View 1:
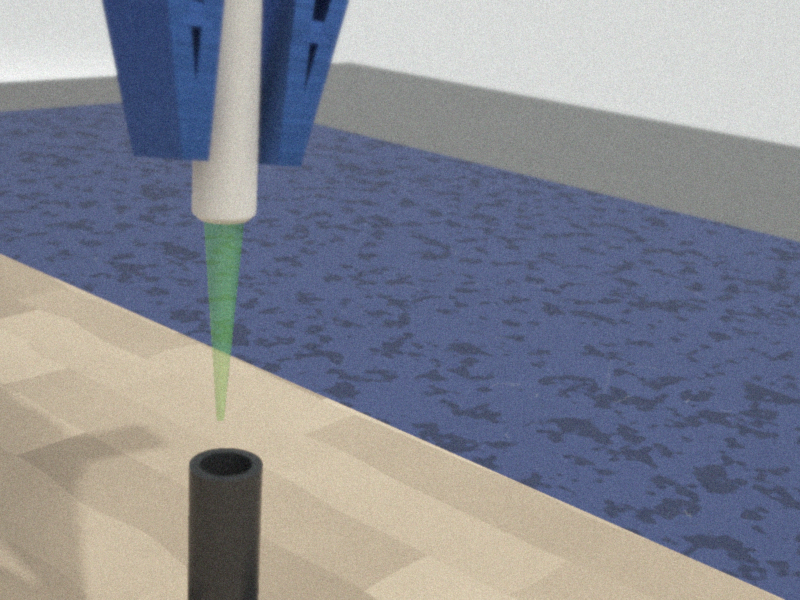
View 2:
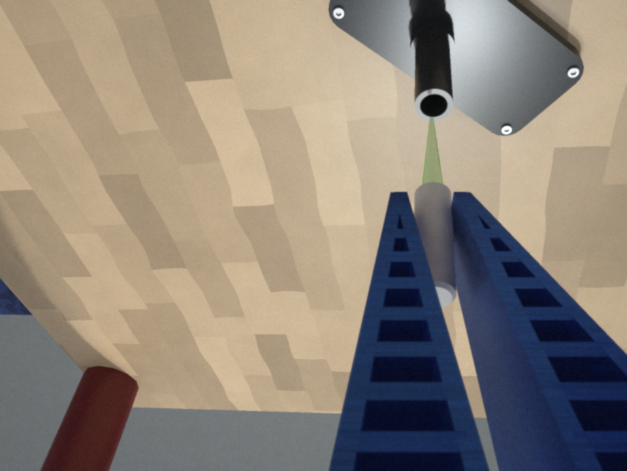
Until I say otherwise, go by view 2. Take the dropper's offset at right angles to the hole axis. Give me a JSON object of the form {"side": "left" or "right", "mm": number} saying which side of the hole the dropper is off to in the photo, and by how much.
{"side": "left", "mm": 1}
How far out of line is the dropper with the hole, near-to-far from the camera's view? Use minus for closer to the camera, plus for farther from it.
-1 mm
